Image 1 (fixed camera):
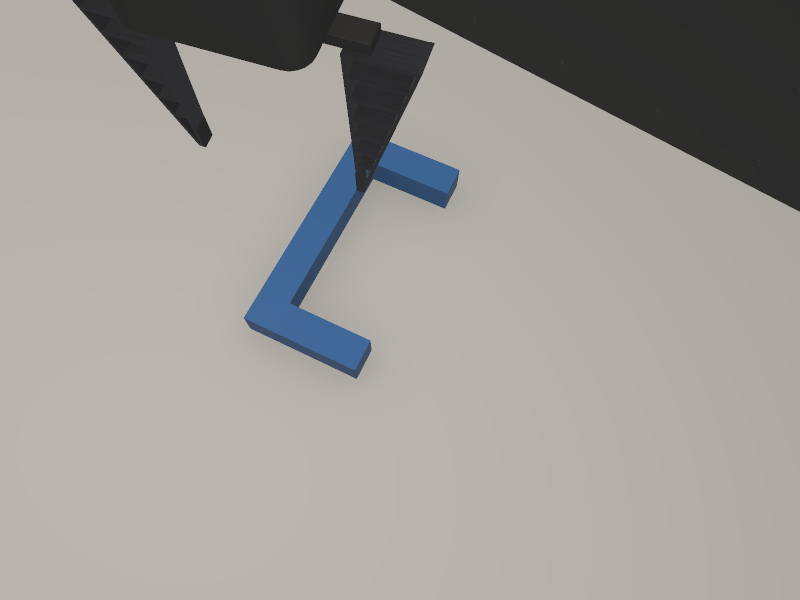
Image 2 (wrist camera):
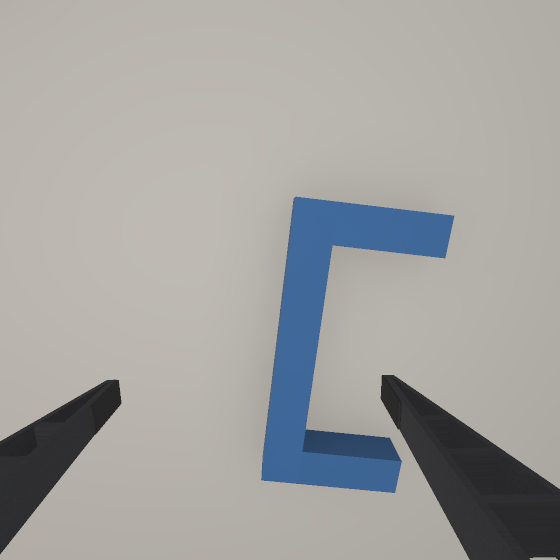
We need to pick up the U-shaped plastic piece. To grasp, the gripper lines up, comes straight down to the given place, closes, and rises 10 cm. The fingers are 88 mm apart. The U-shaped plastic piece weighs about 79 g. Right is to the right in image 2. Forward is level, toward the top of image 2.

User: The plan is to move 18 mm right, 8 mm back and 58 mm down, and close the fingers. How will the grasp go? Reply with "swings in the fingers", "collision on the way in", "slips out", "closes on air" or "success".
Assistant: success

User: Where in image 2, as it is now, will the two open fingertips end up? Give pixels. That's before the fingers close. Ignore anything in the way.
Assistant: [209, 346] and [379, 343]

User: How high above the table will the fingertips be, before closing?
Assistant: 6 mm

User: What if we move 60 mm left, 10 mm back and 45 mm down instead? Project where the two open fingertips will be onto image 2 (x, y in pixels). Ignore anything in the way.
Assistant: [42, 361] and [226, 358]

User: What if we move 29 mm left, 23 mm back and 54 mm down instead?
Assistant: [118, 377] and [289, 374]
